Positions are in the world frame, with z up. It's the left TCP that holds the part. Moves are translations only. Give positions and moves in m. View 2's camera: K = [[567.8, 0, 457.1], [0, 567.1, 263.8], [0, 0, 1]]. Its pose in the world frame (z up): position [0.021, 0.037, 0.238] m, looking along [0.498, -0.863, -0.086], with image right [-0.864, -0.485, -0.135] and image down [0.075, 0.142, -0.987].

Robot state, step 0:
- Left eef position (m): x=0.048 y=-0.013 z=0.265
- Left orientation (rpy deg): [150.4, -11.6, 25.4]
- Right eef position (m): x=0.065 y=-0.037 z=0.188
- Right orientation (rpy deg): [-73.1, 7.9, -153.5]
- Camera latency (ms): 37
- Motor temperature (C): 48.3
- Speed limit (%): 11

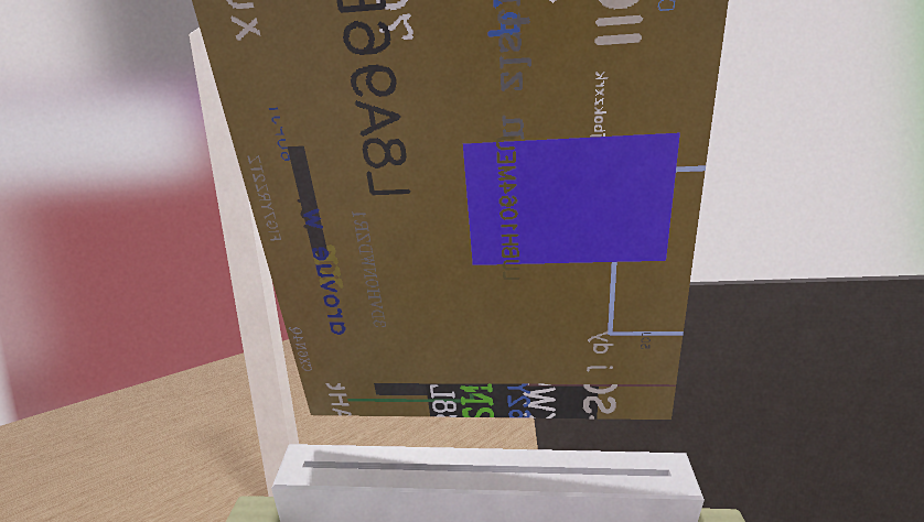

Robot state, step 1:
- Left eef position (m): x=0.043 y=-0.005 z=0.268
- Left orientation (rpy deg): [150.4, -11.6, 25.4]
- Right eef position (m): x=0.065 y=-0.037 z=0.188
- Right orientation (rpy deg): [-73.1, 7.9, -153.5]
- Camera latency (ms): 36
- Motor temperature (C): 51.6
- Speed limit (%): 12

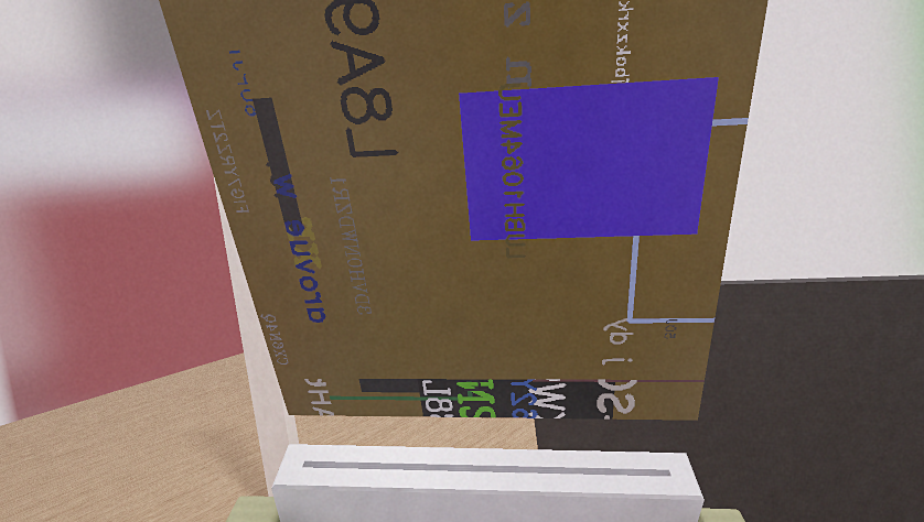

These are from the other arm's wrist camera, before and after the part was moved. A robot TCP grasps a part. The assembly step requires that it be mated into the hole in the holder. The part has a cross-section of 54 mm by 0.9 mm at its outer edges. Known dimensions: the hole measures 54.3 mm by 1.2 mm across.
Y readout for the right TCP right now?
-0.037 m
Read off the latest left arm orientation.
[150.4, -11.6, 25.4]
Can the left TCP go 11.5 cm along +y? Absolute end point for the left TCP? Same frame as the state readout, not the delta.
x=0.043 y=0.110 z=0.268
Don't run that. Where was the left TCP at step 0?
x=0.048 y=-0.013 z=0.265
